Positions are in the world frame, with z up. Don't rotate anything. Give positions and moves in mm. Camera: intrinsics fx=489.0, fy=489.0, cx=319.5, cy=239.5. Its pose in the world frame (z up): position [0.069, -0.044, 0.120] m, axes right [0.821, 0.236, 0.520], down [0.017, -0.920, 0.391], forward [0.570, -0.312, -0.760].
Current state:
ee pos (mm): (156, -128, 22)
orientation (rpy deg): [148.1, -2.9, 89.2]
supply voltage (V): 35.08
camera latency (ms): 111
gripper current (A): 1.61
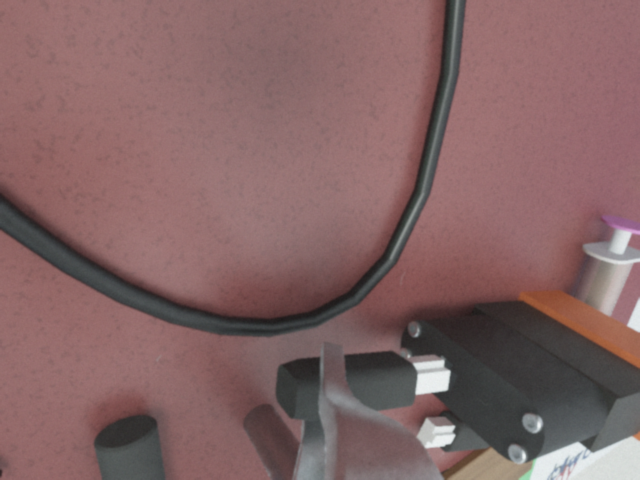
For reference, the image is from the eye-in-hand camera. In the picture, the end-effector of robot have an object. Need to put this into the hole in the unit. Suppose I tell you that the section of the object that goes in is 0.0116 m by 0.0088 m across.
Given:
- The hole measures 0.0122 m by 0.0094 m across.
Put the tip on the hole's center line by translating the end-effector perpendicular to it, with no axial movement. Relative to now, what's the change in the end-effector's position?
(0, -7, -6)
